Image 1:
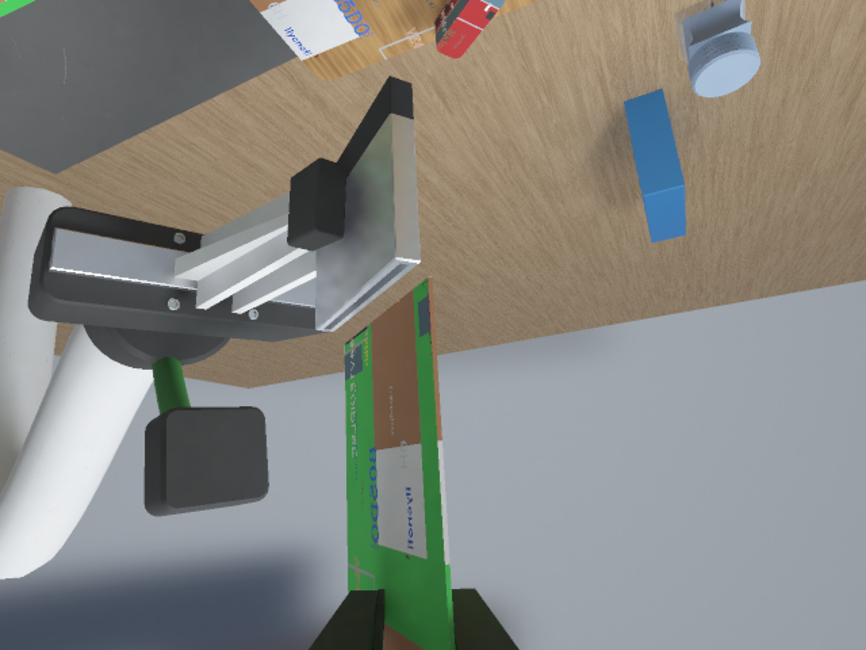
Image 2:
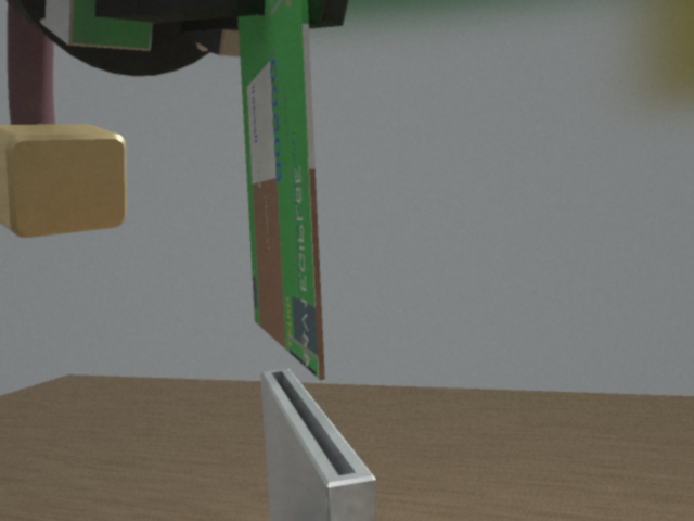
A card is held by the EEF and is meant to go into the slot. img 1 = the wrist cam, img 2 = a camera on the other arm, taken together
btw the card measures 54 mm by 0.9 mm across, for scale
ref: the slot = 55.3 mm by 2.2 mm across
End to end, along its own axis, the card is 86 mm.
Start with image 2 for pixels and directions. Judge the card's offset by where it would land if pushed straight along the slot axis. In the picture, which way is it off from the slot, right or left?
left
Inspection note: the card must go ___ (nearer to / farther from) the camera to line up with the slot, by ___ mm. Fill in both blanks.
Nearer to, 14.3 mm
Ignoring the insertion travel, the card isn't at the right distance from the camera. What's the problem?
It's too far from the camera.
